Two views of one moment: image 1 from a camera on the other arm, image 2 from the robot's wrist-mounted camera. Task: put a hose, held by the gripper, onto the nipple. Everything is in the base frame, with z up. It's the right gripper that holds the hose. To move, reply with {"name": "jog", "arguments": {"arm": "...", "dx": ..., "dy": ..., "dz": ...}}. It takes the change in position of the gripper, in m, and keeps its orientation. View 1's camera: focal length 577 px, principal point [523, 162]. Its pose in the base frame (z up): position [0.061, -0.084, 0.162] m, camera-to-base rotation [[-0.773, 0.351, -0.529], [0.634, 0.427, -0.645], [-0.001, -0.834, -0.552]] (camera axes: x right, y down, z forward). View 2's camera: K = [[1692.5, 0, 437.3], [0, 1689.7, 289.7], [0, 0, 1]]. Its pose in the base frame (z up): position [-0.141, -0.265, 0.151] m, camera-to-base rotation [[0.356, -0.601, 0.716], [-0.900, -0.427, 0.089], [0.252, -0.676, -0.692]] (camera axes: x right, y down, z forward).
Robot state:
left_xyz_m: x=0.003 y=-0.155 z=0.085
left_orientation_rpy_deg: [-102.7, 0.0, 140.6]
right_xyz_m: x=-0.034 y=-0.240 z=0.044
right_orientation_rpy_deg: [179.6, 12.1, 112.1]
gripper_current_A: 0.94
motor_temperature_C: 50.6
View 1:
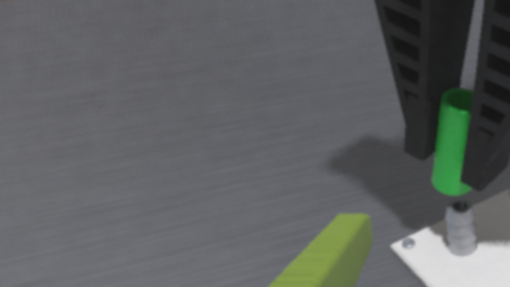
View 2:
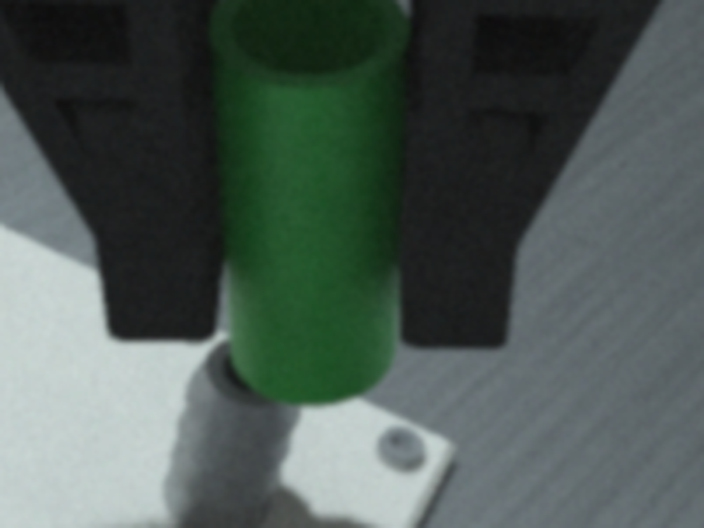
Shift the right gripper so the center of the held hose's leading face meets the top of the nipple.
{"name": "jog", "arguments": {"arm": "right", "dx": 0.001, "dy": 0.005, "dz": -0.008}}
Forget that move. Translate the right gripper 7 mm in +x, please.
{"name": "jog", "arguments": {"arm": "right", "dx": 0.007, "dy": 0.000, "dz": 0.000}}
